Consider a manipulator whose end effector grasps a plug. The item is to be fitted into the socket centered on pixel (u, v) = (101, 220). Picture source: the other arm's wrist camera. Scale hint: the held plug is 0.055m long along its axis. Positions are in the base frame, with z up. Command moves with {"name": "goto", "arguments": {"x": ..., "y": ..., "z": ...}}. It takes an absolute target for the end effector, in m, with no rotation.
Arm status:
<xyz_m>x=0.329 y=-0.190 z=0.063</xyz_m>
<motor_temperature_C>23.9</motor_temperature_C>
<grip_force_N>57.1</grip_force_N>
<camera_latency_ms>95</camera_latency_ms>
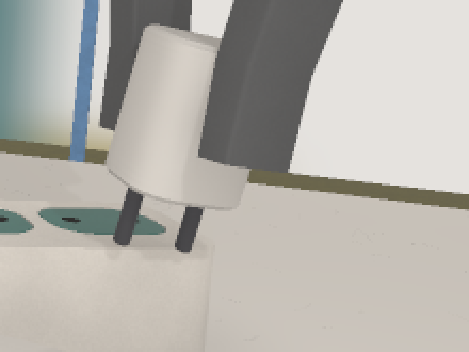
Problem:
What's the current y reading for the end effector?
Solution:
-0.190 m
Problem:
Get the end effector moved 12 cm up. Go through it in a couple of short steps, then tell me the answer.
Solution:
Now at x=0.329 y=-0.190 z=0.063
Move by x=0.000 y=0.000 z=0.120
x: 0.329 + 0.000 = 0.329
y: -0.190 + 0.000 = -0.190
z: 0.063 + 0.120 = 0.183
Answer: {"name": "goto", "arguments": {"x": 0.329, "y": -0.190, "z": 0.183}}
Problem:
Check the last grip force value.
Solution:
57.1 N
